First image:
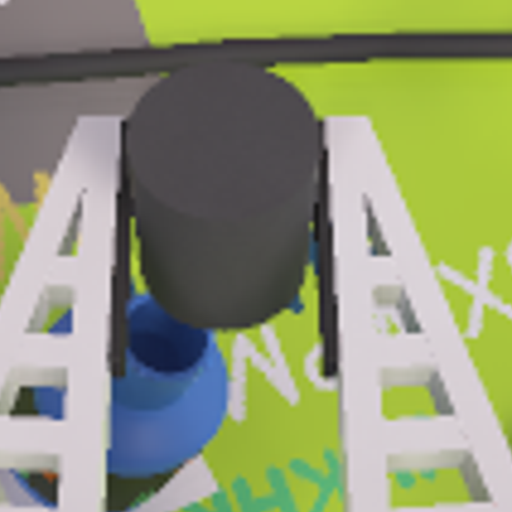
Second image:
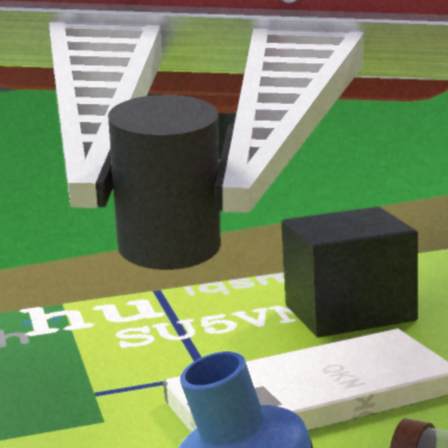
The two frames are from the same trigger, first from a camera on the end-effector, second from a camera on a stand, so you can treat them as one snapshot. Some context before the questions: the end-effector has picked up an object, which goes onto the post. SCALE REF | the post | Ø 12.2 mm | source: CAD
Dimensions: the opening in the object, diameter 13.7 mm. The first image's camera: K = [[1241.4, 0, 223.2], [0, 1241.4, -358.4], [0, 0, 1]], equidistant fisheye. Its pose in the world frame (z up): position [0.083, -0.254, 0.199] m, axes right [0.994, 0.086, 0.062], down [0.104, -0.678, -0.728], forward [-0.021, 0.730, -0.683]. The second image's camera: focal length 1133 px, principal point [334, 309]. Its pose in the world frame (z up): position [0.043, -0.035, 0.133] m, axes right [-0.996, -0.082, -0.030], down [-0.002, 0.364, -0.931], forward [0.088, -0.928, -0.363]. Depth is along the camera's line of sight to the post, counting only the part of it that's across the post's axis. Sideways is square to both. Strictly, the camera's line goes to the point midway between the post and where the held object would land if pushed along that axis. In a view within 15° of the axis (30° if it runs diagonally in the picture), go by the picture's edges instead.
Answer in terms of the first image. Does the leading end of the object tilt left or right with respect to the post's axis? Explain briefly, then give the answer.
Leading end at [223, 259]
20 mm back along its center line: [223, 157]
If it were straight, that would be at [285, 170]
The difference has a component of 58.4 px left
At about 11.08 px/mm, that's 58.4 / 11.08 = 5.3 mm
Its back end leans asin(5.3 / 20) = 15° that way, so its leading end points right
Answer: Right
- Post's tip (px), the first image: [166, 335]
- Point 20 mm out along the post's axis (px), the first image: [212, 271]
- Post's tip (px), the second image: [212, 369]
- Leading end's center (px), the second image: [169, 246]
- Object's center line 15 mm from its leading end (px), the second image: [165, 163]
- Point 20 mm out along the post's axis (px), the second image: [177, 270]
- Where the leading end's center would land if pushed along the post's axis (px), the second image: [212, 367]
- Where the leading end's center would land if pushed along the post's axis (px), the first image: [166, 340]
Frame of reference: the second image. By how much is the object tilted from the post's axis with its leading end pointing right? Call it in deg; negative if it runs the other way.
-15
